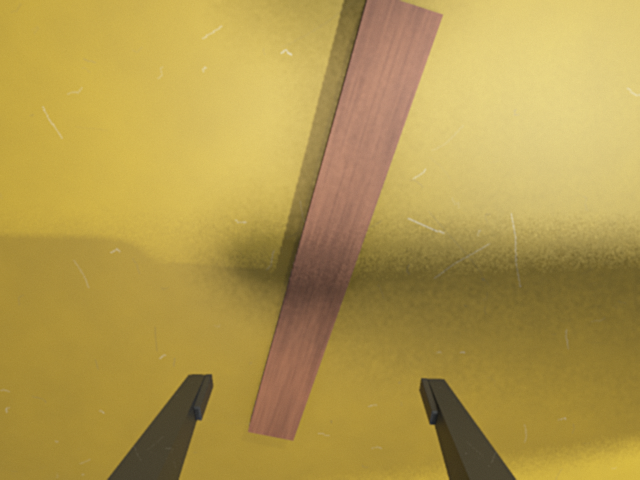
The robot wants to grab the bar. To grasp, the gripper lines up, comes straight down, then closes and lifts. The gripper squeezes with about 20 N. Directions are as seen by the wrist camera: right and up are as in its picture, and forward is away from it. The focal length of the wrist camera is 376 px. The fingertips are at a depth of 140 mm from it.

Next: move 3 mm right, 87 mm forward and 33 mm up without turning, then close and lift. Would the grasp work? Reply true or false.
true

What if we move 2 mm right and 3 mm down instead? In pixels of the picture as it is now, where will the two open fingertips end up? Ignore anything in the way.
(219, 388) and (426, 391)

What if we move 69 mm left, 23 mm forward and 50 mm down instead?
(70, 476) and (247, 479)
